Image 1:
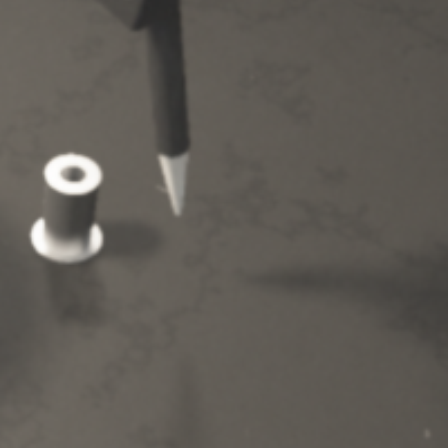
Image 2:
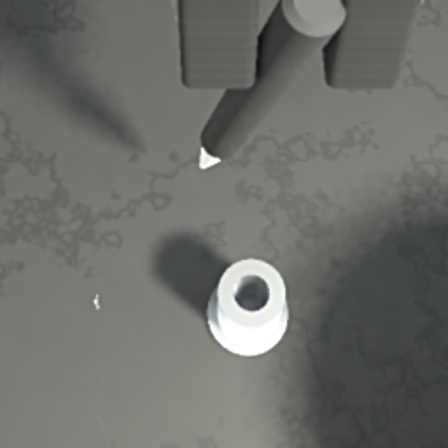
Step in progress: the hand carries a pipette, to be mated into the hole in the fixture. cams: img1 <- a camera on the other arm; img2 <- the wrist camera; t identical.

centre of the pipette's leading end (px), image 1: [178, 213]
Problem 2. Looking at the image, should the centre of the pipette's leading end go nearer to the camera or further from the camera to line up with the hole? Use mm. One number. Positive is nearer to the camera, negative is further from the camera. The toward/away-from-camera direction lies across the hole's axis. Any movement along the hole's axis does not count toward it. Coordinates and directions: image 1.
-8.0
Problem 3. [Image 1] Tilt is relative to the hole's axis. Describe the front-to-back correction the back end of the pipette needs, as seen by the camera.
Leaning away from the camera
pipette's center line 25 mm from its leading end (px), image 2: [226, 132]
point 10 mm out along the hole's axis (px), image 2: [254, 281]
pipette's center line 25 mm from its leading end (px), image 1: [171, 128]
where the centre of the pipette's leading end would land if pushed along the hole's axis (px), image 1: [178, 214]
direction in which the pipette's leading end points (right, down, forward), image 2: [-0.16, 0.32, 0.94]
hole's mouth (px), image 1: [73, 174]
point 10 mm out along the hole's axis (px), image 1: [76, 140]
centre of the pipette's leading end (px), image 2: [202, 165]
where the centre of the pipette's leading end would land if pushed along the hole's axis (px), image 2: [202, 165]
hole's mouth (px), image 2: [251, 293]
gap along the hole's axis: 0.3 mm
